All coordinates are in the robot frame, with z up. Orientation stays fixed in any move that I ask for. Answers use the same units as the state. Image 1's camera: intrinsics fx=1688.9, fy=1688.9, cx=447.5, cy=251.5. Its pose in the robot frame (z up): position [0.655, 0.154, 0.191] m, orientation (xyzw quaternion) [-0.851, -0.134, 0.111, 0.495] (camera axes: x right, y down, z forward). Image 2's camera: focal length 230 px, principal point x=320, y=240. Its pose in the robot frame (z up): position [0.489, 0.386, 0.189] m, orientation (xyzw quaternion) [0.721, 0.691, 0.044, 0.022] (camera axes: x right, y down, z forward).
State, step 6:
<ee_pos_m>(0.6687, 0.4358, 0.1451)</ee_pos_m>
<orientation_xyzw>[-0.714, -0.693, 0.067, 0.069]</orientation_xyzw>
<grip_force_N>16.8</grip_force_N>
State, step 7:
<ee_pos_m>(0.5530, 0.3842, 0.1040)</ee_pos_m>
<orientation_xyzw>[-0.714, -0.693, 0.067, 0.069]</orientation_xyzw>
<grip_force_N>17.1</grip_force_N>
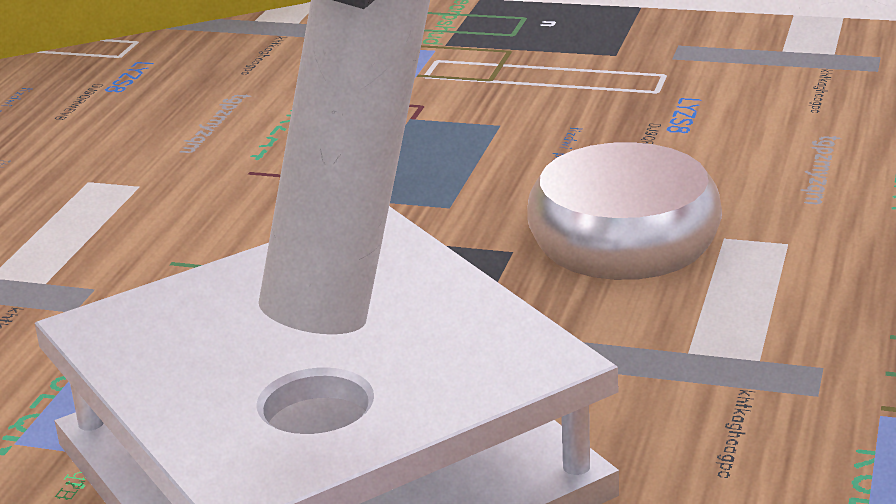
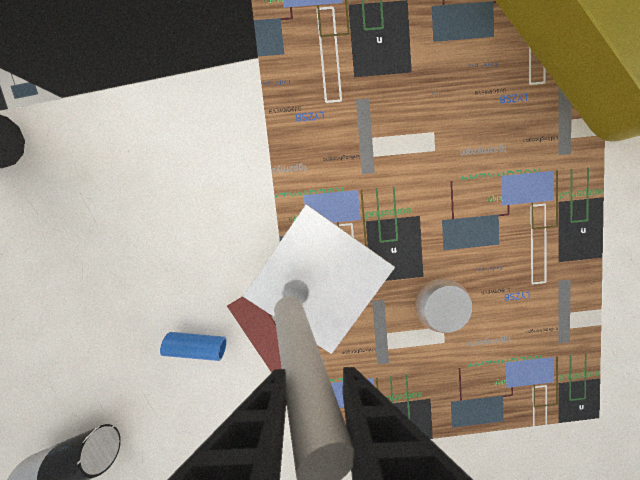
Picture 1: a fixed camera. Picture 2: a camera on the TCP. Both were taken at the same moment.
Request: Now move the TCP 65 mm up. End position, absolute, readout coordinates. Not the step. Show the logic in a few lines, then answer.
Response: Now at (0.5530, 0.3842, 0.1040)
Move by (0.0000, 0.0000, 0.0650)
x: 0.5530 + 0.0000 = 0.5530
y: 0.3842 + 0.0000 = 0.3842
z: 0.1040 + 0.0650 = 0.1690
Final answer: (0.5530, 0.3842, 0.1690)
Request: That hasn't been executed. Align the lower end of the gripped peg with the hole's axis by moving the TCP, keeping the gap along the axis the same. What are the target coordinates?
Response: (0.5500, 0.3873, 0.1040)
